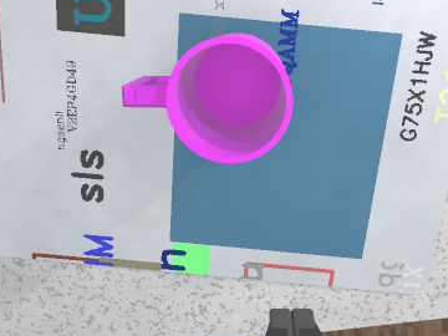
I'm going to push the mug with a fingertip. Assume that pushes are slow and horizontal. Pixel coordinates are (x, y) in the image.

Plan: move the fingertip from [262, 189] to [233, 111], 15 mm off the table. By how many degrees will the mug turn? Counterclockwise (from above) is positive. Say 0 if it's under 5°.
0
